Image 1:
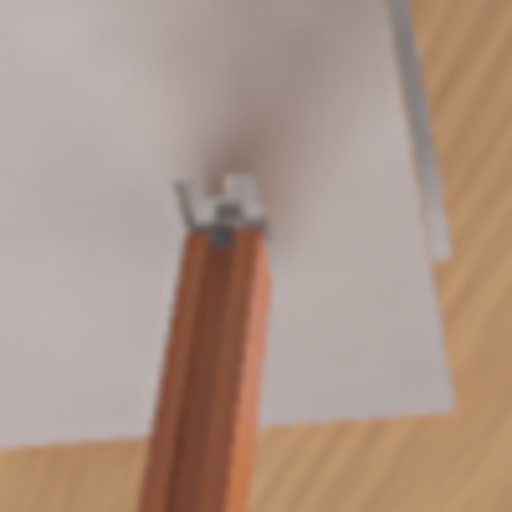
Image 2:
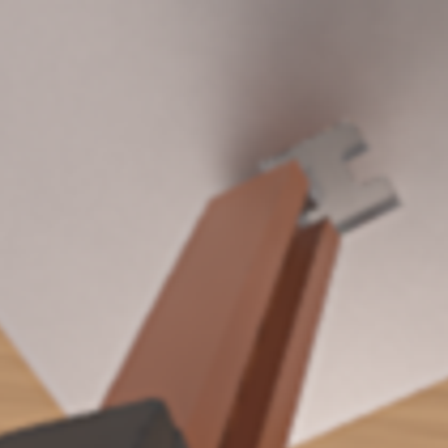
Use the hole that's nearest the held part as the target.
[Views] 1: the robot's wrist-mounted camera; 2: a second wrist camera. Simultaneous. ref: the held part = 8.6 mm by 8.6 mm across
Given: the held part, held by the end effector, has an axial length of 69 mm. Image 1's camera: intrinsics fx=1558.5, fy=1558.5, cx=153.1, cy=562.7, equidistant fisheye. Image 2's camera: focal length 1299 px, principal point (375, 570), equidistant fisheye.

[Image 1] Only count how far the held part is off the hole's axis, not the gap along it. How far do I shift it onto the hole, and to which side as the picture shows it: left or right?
1.6 mm to the left

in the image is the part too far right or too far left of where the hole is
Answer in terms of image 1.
too far right

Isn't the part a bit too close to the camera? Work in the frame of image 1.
No

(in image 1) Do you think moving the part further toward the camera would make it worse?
No

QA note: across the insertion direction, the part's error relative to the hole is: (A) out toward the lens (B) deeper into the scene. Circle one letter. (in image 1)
B
